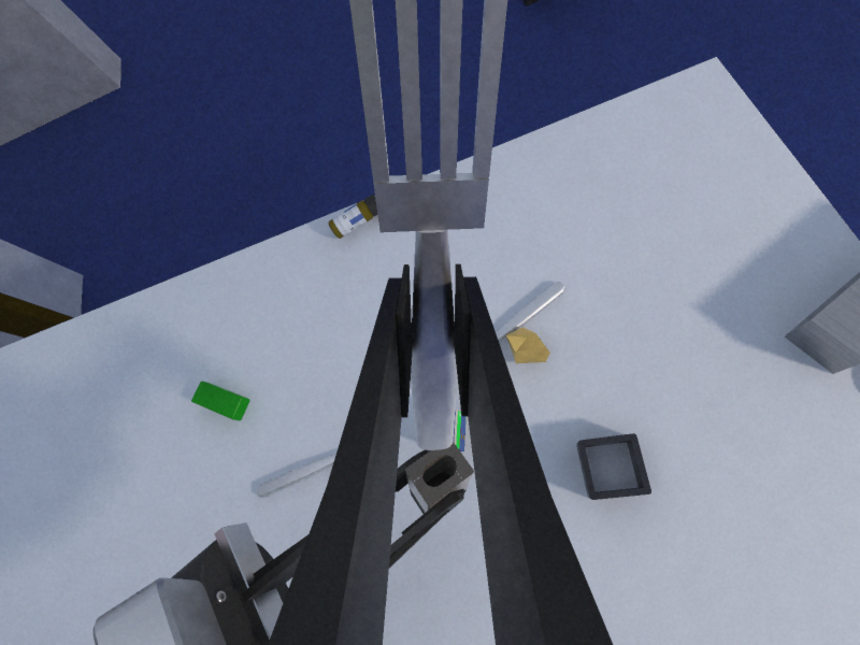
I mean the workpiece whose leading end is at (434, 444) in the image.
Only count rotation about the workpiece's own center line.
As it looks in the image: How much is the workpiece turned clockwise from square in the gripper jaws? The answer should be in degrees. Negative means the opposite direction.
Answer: -2
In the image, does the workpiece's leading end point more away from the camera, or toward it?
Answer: Away
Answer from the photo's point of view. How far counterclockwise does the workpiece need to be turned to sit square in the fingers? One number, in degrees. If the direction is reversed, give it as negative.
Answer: -2
